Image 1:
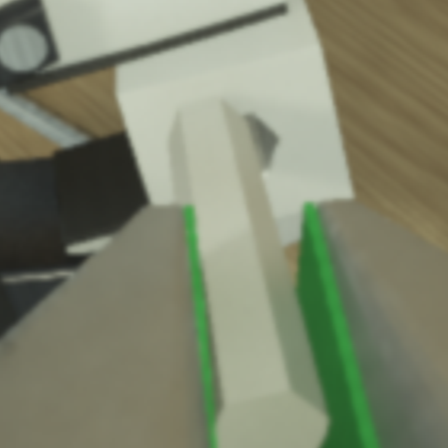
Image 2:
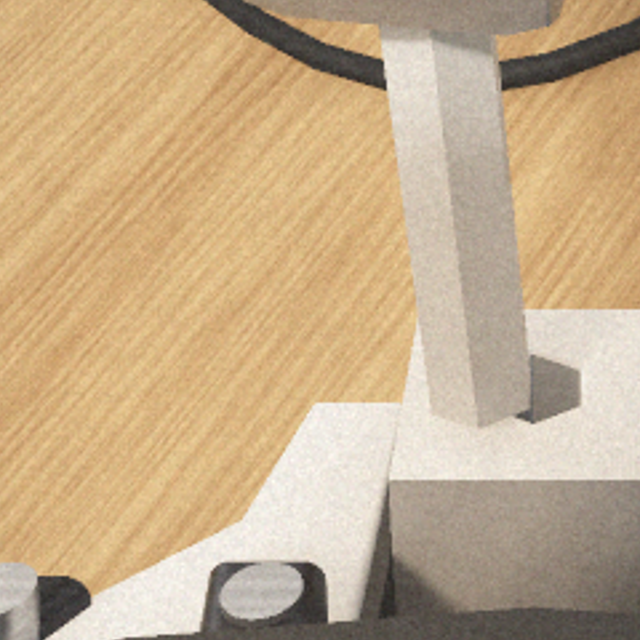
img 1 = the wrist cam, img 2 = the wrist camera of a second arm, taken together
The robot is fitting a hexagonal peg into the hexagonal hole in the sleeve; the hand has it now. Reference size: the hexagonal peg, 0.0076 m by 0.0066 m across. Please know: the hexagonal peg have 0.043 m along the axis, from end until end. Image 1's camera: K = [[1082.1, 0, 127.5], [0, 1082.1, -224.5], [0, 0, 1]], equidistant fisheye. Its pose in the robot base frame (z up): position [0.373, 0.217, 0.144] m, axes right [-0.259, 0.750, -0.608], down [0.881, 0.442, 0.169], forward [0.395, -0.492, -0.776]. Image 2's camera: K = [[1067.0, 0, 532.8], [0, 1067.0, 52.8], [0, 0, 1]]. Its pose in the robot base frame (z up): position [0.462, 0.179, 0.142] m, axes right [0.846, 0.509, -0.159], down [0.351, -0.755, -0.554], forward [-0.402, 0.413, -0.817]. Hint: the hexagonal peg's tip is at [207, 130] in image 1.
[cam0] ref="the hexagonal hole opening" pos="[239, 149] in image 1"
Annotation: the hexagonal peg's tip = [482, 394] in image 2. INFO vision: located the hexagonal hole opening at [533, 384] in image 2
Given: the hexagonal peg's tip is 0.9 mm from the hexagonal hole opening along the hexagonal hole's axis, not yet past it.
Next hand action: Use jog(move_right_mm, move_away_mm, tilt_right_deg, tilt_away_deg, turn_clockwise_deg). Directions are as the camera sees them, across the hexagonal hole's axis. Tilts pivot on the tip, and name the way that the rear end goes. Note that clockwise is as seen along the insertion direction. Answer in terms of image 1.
jog(2.7, 3.2, -2, 5, -1)
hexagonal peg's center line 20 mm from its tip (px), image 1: [229, 242]
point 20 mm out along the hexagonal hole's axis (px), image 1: [262, 280]
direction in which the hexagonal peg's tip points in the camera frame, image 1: [-0.02, -0.12, 0.99]
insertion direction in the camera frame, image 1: [0.00, -0.21, 0.98]
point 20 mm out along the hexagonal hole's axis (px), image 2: [533, 122]
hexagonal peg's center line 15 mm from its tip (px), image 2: [458, 193]
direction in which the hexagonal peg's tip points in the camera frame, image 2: [0.09, 0.95, 0.29]
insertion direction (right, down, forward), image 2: [0.00, 0.94, 0.33]
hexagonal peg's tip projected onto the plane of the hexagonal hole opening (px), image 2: [482, 406]
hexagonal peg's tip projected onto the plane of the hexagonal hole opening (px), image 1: [206, 125]
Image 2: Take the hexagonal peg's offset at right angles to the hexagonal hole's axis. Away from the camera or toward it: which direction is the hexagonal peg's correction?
Away from the camera.
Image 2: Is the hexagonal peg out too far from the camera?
No
